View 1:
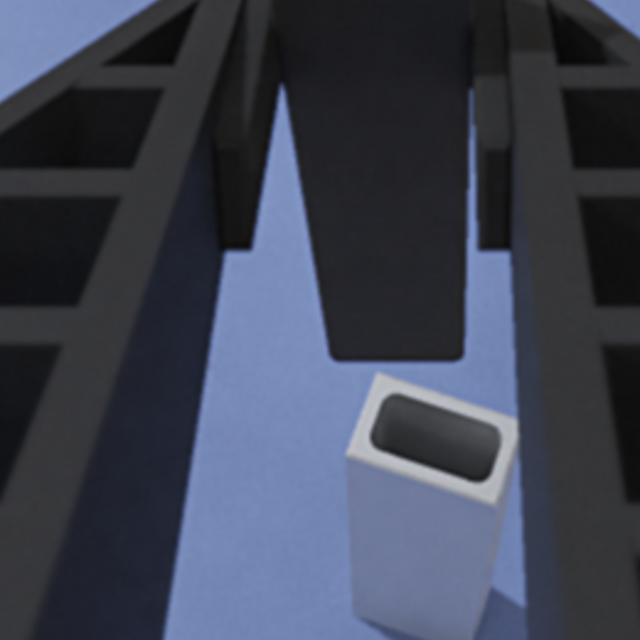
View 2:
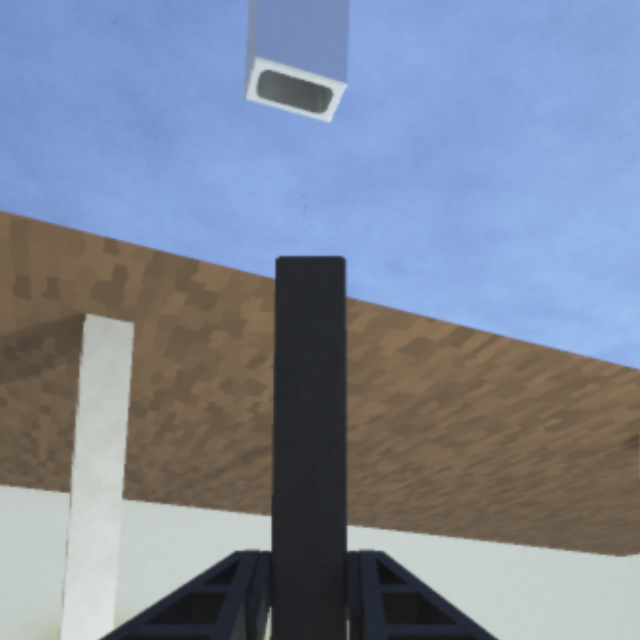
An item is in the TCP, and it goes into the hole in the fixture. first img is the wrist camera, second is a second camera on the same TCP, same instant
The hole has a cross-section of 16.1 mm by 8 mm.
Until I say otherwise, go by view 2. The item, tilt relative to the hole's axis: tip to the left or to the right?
left

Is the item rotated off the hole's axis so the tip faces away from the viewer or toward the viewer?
away

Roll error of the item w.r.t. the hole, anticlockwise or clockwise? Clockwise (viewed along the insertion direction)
anticlockwise

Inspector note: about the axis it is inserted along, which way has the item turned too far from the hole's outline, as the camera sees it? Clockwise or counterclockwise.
counterclockwise

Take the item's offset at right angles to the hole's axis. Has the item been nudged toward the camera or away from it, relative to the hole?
Toward it

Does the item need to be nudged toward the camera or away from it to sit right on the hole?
Away from it

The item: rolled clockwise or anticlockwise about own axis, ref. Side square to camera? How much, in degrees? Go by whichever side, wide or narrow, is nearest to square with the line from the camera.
2° anticlockwise

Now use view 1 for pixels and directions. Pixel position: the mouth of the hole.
[436, 437]

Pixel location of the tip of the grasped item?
[397, 336]

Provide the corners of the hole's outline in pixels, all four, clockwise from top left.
[386, 388], [507, 428], [487, 488], [364, 446]

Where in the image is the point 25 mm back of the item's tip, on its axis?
[390, 244]

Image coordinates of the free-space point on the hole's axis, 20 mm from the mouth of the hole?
[441, 380]

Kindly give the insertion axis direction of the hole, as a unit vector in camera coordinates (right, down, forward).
[-0.03, 0.51, 0.86]

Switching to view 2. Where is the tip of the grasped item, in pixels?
[311, 262]

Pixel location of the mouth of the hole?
[294, 92]

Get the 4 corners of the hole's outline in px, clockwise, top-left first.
[261, 67], [335, 89], [324, 116], [253, 95]

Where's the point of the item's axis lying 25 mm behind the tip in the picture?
[310, 378]

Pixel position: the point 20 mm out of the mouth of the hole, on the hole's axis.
[290, 179]

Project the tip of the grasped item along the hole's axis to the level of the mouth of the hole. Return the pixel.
[318, 83]

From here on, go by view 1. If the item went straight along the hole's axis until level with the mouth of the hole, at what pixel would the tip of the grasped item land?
[393, 458]
